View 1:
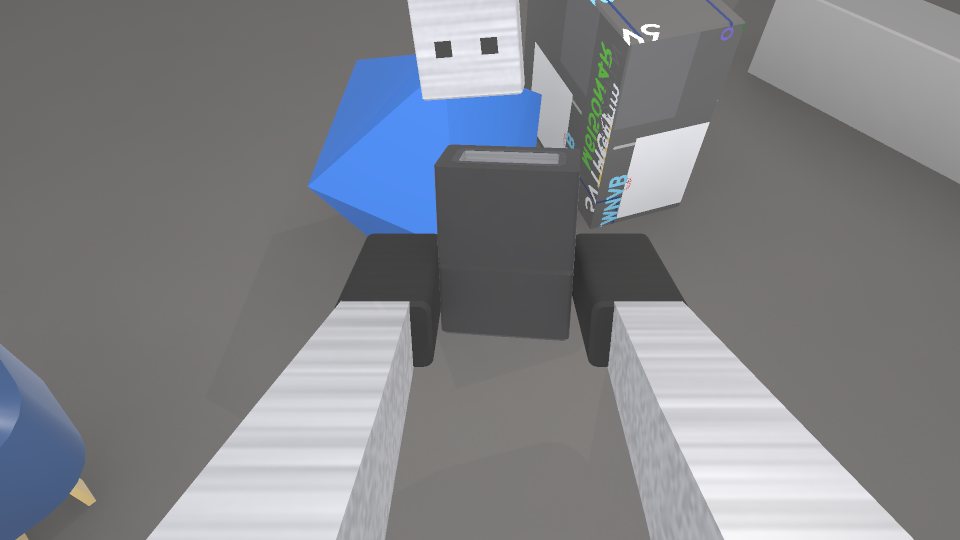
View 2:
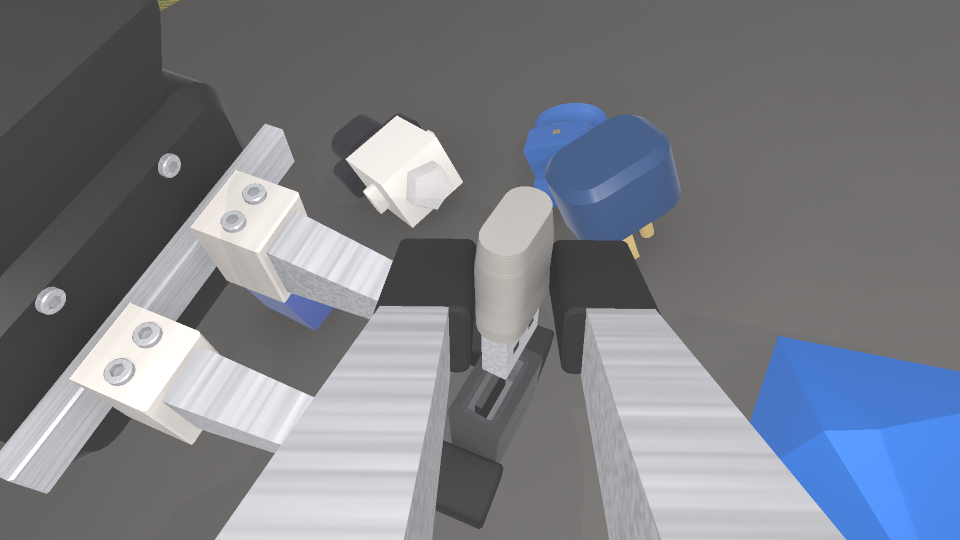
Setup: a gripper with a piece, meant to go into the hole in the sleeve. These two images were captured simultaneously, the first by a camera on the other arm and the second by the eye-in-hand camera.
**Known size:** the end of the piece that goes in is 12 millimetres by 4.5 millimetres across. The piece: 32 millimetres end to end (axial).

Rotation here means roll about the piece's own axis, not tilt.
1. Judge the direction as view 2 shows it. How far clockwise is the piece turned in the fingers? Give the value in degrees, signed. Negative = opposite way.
27
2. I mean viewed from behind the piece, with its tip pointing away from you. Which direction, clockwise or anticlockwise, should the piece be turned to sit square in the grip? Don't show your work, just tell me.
anticlockwise
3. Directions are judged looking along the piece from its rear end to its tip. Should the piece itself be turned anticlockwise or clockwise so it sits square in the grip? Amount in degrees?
anticlockwise, 27 degrees
